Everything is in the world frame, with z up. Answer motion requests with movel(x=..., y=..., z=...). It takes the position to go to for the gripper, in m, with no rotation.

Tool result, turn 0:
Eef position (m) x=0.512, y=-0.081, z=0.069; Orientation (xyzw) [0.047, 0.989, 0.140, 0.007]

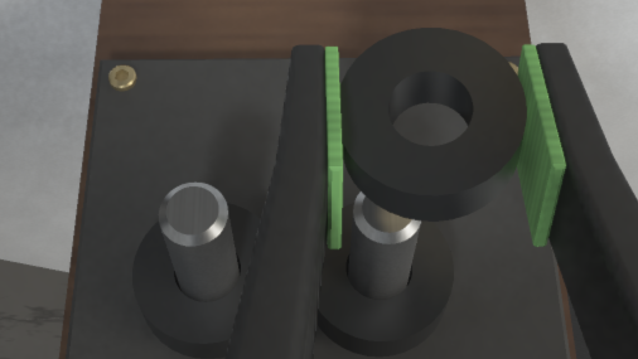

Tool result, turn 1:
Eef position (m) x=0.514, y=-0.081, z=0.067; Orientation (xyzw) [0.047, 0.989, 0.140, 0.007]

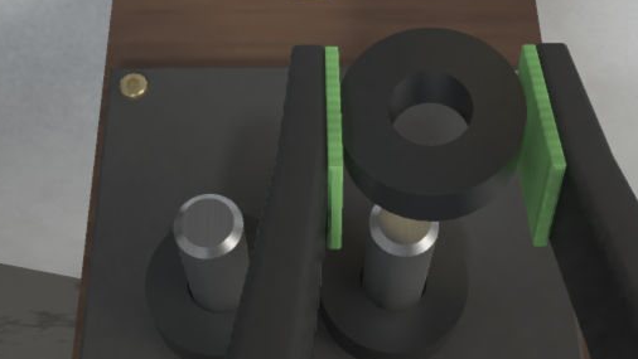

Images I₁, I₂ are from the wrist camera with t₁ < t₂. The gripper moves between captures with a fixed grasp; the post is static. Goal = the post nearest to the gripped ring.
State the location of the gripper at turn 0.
x=0.512, y=-0.081, z=0.069
